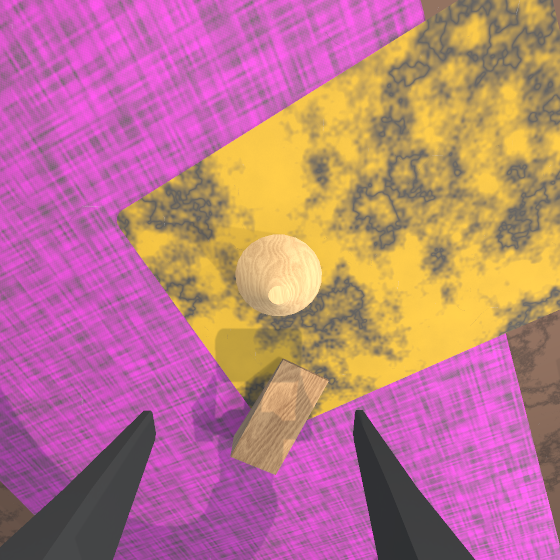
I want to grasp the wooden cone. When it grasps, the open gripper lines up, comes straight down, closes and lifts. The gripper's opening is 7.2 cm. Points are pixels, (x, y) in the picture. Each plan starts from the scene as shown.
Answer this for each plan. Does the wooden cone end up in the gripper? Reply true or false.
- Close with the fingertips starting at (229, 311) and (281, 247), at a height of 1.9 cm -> false
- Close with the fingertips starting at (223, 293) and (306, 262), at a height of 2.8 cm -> false
